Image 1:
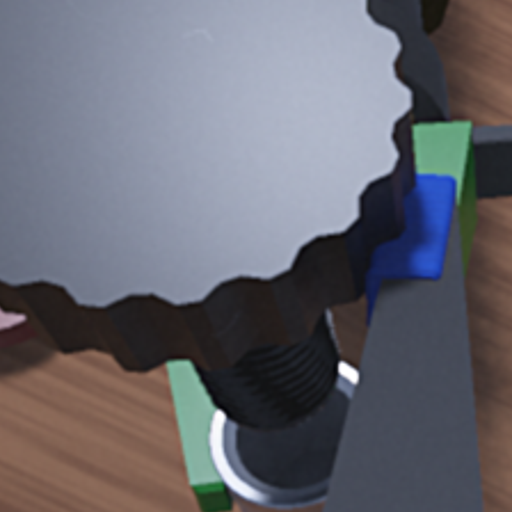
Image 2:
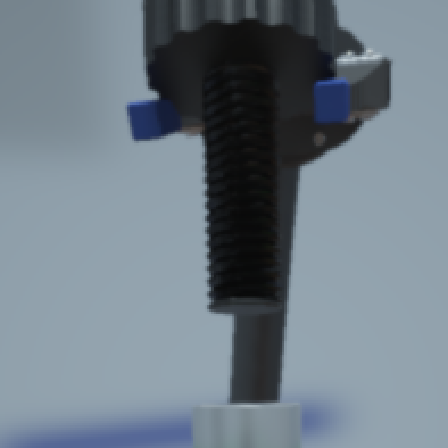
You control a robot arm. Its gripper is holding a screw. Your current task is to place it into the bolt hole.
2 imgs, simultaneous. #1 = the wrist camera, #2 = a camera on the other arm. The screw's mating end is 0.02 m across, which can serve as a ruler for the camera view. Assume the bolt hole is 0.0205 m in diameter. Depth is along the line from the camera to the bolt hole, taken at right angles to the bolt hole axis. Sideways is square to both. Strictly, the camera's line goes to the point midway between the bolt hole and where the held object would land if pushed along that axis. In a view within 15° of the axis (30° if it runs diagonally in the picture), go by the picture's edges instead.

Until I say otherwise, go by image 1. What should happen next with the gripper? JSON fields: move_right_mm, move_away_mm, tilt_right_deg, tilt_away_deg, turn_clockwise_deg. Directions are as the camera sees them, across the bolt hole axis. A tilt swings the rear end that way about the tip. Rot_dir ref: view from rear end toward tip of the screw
{"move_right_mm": 0.0, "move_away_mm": 0.0, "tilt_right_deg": 0, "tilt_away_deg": 0, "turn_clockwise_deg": 0}
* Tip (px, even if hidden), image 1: x=275, y=374
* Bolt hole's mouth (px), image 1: x=296, y=428
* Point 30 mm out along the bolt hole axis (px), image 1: x=269, y=359
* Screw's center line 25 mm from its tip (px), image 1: x=248, y=304
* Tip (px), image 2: x=244, y=310
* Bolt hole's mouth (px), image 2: x=246, y=403
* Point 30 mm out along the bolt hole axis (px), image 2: x=244, y=286
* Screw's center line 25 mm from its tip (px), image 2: x=242, y=211
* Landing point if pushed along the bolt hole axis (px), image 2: x=246, y=403
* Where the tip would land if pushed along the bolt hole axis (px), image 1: x=296, y=428
